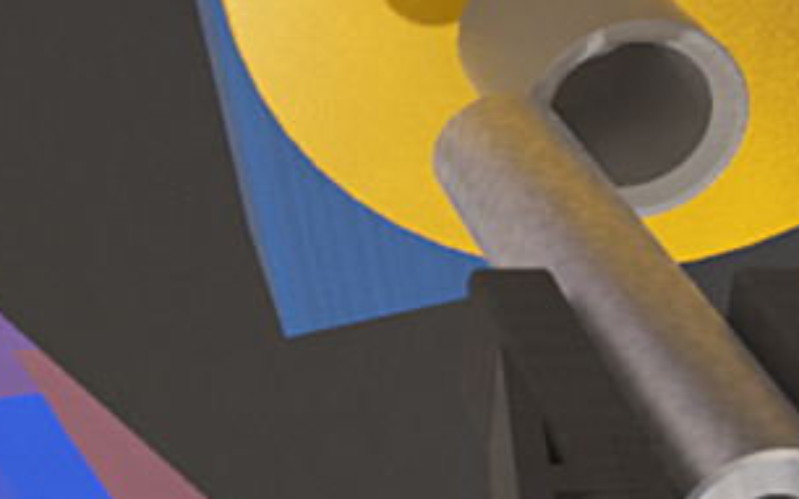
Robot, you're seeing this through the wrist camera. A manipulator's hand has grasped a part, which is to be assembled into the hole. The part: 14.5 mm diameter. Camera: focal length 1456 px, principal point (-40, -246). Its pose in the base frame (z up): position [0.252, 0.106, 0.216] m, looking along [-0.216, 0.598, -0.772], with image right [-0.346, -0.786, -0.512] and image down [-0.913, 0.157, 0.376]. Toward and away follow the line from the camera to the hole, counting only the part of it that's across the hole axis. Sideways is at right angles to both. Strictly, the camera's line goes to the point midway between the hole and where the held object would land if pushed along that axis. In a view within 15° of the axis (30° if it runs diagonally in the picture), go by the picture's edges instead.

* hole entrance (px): (636, 124)
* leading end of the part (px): (498, 152)
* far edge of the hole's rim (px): (678, 180)
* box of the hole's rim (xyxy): [553, 49, 720, 196]
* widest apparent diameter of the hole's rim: 172 px
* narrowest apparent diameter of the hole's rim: 141 px
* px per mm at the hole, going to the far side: 7.9
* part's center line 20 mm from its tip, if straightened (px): (576, 269)
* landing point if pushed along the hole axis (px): (489, 137)
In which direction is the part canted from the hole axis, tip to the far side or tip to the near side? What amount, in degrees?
2.9° to the near side
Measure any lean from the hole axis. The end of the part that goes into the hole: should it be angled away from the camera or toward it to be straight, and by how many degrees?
Away from the camera, 2.9°
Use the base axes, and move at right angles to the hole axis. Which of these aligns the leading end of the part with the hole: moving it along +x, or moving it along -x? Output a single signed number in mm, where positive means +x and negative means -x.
-4.1
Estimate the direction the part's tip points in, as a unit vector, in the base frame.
[0.11, 0.56, -0.82]
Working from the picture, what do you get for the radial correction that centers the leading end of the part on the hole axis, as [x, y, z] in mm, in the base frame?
[-4.1, -13.0, -8.5]
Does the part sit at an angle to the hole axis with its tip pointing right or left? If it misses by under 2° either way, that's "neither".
neither
